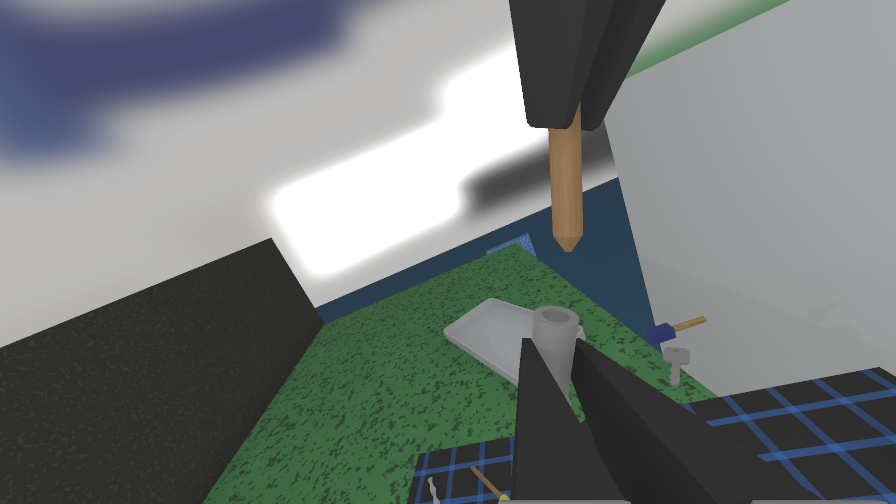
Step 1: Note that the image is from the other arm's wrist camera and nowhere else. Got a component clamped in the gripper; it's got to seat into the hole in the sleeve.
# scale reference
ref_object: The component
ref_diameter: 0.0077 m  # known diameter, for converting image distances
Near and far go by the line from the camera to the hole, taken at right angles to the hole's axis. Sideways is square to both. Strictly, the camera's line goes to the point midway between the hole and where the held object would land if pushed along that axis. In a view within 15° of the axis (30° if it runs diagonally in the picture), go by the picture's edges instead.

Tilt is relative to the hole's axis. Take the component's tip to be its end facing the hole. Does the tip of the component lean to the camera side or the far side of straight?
It leans to the camera side, by 2°.

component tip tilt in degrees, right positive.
8

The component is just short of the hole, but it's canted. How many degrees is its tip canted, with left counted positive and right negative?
-8°

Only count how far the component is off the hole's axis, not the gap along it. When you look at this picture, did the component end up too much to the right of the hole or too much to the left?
right

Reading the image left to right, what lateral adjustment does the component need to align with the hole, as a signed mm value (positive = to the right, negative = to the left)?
-1.1 mm

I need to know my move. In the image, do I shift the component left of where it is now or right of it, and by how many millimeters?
Left of it, 1.1 mm
